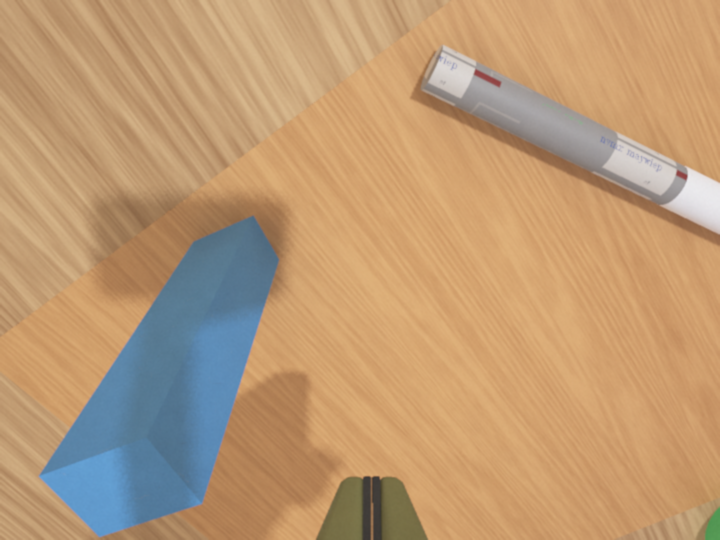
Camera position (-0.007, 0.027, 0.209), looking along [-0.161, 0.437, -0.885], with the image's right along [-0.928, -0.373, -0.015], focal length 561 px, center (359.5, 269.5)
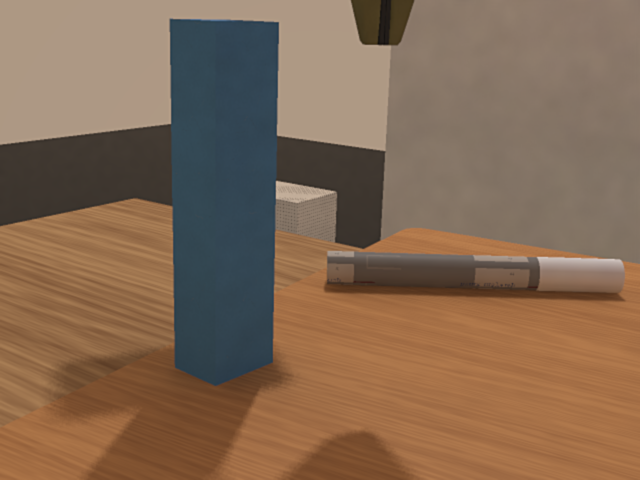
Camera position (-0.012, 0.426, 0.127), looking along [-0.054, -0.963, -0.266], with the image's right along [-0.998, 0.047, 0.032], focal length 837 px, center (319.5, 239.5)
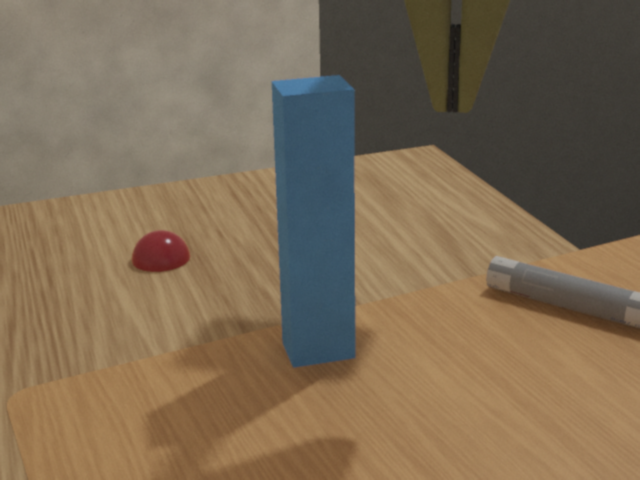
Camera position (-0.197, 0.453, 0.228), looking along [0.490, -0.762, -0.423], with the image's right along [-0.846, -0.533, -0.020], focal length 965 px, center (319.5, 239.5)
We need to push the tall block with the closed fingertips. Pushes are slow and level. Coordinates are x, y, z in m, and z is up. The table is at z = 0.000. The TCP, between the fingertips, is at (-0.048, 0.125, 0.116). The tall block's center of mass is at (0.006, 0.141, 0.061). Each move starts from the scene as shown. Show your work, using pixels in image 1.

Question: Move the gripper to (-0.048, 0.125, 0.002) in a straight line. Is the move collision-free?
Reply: Path of the gripper's tip: (371, 483) to (370, 264)
Height above the table: 0.116 m to 0.002 m
After 0.088 m, the body of the gripper hits the tall block at (196, 495).
Answer: No.

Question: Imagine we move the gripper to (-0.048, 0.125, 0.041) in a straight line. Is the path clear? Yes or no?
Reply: Path of the gripper's tip: (371, 483) to (370, 314)
Height above the table: 0.116 m to 0.041 m
Nothing is in the way.
Answer: Yes

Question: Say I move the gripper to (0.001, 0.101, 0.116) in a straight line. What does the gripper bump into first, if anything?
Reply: Path of the gripper's tip: (371, 483) to (197, 341)
Height above the table: 0.116 m to 0.116 m
Nothing is in the way.
Answer: Nothing
